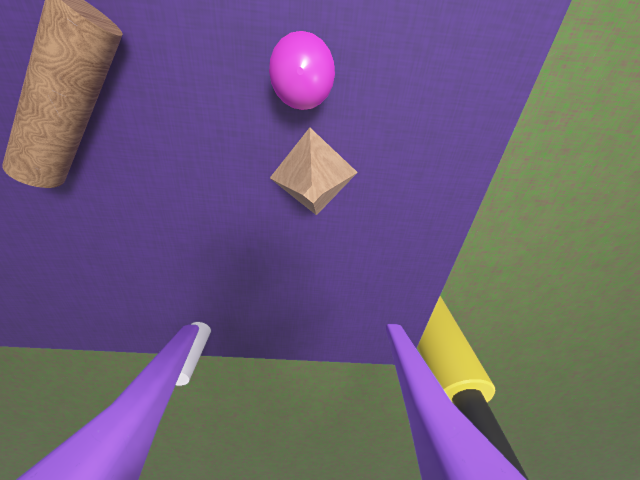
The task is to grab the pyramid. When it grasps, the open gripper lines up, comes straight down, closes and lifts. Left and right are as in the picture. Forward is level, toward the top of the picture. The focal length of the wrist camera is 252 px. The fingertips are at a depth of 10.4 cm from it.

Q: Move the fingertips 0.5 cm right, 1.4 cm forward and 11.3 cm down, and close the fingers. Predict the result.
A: The fingers miss it, and close on air.
